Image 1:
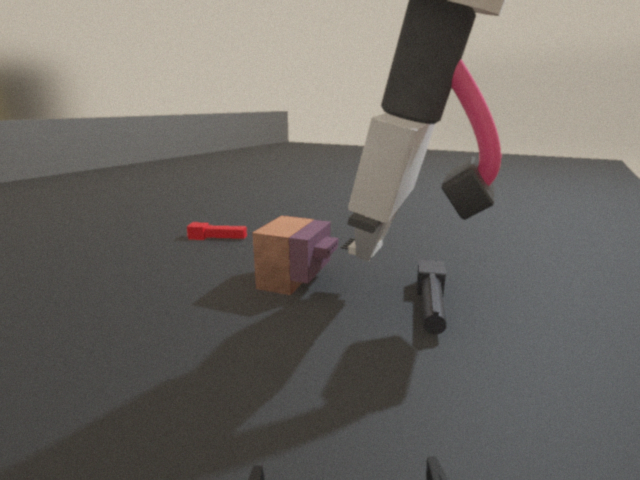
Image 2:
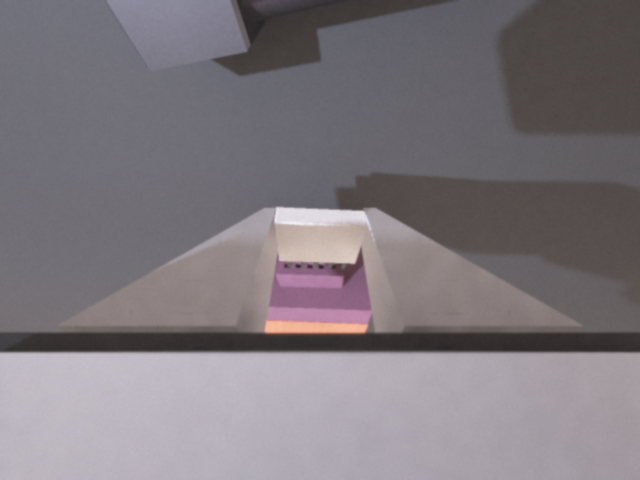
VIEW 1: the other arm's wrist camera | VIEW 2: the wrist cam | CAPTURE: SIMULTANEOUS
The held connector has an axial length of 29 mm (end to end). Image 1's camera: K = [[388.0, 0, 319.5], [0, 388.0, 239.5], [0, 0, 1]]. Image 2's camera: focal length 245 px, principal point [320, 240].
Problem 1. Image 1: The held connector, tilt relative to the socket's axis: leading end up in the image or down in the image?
Up

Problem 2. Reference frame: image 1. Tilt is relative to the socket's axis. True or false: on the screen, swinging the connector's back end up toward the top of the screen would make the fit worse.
False

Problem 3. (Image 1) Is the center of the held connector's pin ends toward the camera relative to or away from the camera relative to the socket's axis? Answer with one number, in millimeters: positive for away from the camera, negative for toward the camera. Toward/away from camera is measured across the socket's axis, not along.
-6.1

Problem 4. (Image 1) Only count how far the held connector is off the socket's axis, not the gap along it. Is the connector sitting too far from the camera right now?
No

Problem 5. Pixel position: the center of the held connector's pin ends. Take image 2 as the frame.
[316, 266]

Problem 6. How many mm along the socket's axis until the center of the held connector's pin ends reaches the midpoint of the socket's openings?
12.8 mm

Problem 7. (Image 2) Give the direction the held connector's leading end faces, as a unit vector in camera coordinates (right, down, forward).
[-0.07, 0.59, 0.80]

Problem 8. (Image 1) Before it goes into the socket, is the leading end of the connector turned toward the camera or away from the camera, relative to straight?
away

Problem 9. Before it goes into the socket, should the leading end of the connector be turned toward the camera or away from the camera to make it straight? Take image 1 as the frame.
toward

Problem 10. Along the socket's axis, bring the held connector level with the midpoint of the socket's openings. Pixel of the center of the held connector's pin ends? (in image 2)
[317, 281]

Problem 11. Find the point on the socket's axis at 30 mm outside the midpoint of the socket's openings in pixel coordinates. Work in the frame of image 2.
[305, 221]

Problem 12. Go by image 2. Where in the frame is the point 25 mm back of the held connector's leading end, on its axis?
[320, 224]

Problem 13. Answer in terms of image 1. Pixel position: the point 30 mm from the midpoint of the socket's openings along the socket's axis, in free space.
[365, 252]

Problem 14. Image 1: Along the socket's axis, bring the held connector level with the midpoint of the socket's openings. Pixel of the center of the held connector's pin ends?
[331, 241]

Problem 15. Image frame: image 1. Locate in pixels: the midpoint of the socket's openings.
[332, 248]

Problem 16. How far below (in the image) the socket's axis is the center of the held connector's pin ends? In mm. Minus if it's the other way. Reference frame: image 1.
-5.9

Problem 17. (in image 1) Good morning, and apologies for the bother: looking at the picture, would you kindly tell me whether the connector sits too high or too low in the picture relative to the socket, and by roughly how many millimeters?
Too high, by 5.9 mm

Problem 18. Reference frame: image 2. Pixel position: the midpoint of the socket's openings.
[310, 265]

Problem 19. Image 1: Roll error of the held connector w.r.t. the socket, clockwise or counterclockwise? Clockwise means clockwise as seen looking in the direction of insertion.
Counterclockwise

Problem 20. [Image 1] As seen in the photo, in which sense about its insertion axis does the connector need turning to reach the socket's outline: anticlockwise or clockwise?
clockwise

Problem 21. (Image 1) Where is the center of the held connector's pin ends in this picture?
[345, 243]

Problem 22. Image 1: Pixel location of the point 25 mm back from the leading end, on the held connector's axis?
[373, 247]
